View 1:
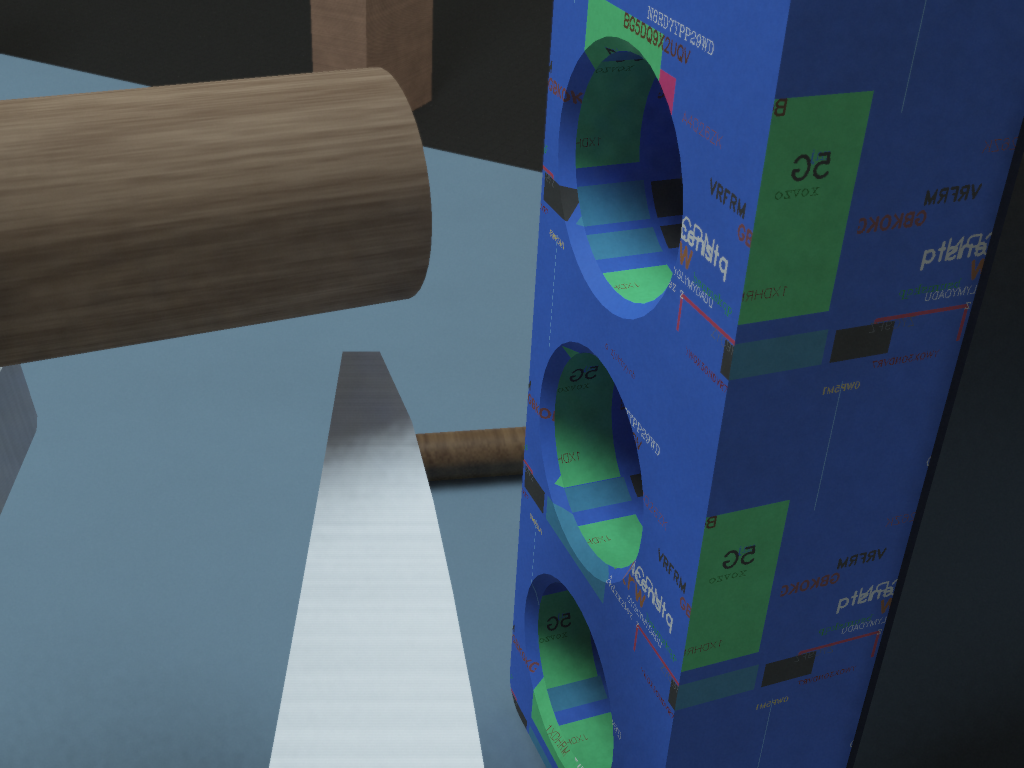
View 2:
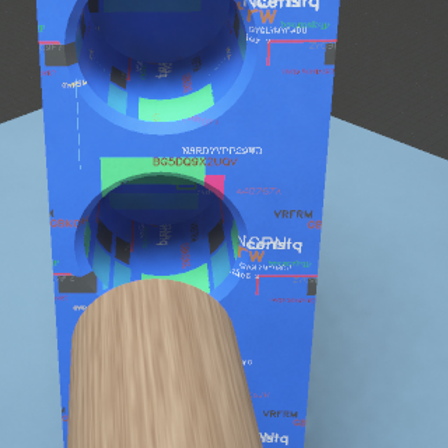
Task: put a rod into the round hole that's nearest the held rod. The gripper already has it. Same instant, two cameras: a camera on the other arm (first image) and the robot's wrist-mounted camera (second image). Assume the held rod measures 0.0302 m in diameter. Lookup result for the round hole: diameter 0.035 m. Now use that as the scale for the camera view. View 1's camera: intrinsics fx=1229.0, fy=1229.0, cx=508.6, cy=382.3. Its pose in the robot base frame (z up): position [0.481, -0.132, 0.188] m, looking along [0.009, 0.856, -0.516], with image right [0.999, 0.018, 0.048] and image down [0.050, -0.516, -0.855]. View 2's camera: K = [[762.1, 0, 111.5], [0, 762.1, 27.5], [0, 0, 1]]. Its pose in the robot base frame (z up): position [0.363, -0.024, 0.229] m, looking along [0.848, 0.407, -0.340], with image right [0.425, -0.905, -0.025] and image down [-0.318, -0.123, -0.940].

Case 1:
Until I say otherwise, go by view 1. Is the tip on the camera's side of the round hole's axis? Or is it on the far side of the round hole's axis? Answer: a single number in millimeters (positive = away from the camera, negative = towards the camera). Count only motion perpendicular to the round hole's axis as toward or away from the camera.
0.9
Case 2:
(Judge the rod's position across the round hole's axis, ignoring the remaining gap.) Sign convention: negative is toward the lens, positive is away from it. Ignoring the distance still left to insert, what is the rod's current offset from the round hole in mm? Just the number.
0.9
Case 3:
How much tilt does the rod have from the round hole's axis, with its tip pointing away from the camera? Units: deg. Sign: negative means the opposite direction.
3
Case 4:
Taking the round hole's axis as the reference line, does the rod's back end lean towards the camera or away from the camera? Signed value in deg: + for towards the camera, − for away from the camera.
3
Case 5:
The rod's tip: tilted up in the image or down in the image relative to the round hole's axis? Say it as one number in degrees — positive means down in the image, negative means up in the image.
-1
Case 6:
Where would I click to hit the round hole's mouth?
(614, 181)
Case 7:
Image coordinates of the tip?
(388, 185)
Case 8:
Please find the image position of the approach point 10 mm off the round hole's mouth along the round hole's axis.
(548, 188)
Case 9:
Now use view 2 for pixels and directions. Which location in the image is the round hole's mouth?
(161, 248)
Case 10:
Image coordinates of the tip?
(153, 347)
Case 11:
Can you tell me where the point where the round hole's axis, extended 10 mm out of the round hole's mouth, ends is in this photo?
(161, 277)
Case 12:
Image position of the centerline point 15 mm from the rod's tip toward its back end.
(160, 414)
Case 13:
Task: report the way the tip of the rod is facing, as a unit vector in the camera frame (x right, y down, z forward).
[-0.02, -0.34, 0.94]
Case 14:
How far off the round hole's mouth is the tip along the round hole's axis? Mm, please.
32.2 mm
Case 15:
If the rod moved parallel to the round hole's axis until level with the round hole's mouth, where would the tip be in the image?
(152, 240)
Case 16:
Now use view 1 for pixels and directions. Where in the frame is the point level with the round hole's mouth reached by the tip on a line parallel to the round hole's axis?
(609, 162)
